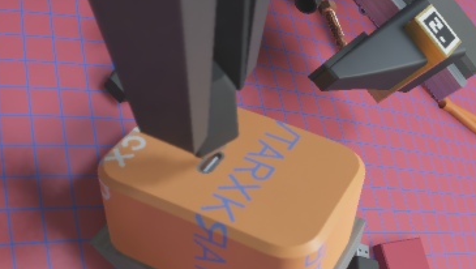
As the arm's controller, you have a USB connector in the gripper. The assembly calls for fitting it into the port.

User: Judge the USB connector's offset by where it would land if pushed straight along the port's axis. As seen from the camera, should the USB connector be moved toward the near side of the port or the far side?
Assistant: far
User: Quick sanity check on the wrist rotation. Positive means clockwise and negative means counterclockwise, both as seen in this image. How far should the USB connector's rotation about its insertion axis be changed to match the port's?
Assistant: -30°
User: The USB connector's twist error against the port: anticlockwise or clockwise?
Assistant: The twist error is clockwise.
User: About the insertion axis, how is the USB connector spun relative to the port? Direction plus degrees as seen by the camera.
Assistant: CW 30°
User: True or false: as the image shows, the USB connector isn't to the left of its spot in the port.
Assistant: True
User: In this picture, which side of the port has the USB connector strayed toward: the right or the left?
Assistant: It has strayed toward the right.
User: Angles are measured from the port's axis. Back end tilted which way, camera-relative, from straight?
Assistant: Toward the camera.
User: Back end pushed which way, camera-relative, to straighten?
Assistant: Away from the camera.
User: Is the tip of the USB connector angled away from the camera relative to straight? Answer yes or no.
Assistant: yes
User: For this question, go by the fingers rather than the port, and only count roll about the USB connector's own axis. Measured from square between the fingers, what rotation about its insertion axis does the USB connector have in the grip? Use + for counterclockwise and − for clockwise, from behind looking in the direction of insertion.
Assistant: -32°
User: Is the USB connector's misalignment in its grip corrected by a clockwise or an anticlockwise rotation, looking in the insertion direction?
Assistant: Anticlockwise
